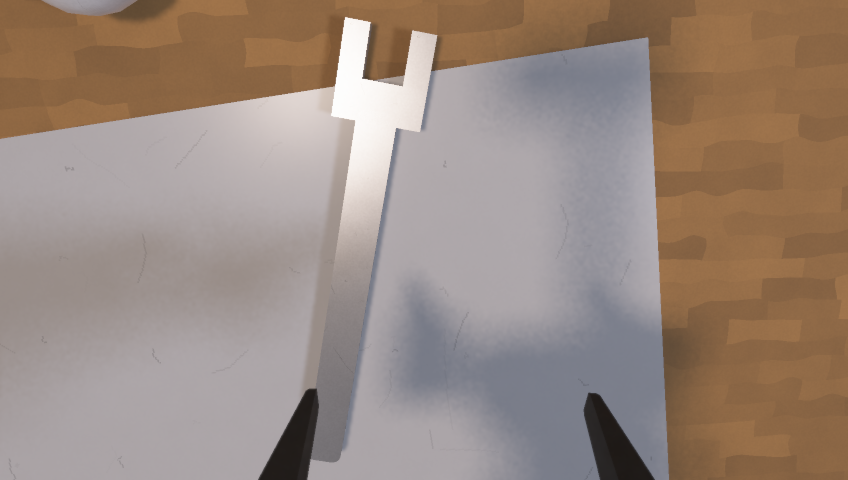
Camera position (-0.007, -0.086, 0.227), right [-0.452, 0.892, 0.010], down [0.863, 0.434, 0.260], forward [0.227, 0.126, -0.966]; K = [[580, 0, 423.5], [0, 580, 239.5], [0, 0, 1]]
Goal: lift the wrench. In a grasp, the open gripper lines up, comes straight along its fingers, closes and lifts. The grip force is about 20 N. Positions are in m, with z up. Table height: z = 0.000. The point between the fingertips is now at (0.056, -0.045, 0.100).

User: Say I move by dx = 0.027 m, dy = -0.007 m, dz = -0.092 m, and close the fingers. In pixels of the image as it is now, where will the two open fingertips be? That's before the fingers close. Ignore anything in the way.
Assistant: (312, 324) and (474, 327)

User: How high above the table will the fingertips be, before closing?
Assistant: 0.008 m

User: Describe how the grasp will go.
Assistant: It's held firmly, and lifts cleanly.
